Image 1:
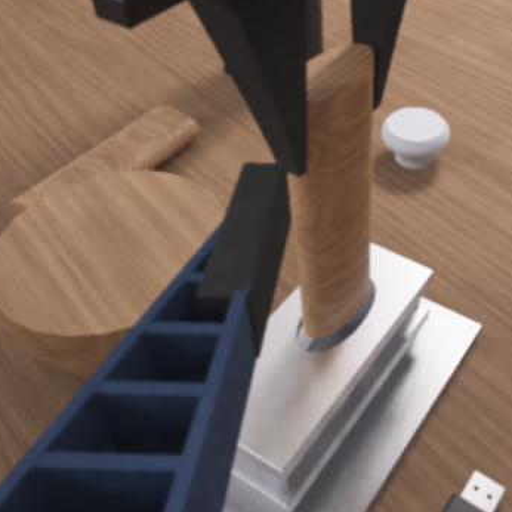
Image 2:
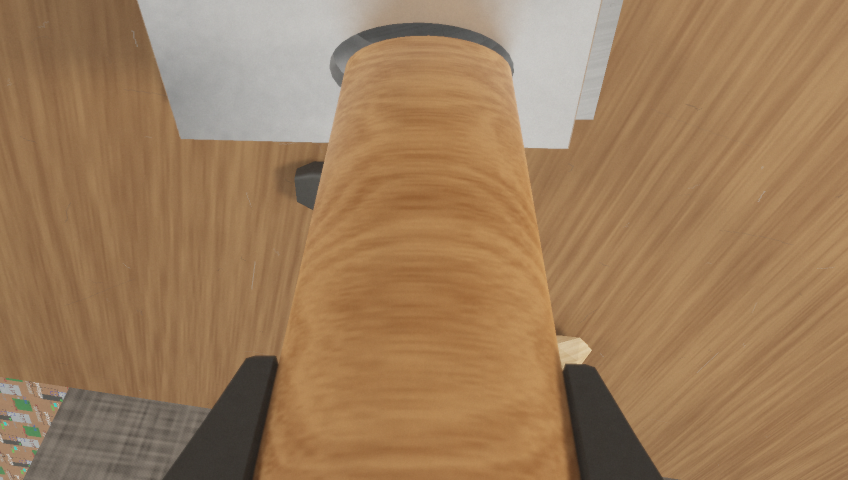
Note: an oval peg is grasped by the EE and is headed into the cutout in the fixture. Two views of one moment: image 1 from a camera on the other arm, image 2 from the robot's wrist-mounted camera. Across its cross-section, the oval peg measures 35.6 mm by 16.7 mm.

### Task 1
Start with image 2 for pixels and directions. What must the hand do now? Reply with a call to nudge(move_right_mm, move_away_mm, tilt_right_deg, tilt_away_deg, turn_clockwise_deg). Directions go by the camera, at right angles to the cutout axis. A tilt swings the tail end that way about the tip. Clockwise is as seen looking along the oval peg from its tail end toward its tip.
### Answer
nudge(-1.4, 0.9, 0, 0, 0)
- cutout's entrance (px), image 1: (337, 311)
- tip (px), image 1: (337, 302)
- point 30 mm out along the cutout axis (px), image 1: (335, 253)
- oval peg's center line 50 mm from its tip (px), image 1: (334, 200)
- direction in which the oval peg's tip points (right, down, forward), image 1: [-0.04, 0.79, 0.62]
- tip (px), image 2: (428, 72)
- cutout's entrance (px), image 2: (421, 70)
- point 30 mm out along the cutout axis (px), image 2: (418, 151)
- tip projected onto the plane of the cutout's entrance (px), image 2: (428, 66)
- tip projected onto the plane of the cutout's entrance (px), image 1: (337, 307)

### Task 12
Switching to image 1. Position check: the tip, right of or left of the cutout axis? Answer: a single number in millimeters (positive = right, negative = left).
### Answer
0.1

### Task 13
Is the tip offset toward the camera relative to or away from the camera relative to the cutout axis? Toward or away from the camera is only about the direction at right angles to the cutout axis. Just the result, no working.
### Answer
away

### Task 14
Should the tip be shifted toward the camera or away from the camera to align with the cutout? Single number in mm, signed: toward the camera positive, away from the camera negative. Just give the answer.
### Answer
1.7
